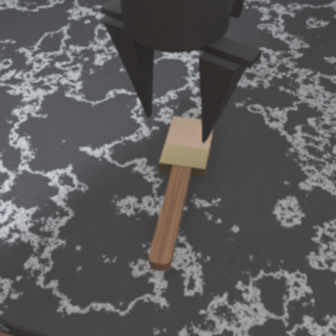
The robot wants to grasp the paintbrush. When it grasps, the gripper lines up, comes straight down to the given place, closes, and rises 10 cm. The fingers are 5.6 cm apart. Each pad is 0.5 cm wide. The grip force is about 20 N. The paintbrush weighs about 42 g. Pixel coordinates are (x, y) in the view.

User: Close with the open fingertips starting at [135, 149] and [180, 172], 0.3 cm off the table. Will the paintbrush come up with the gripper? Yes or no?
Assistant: No
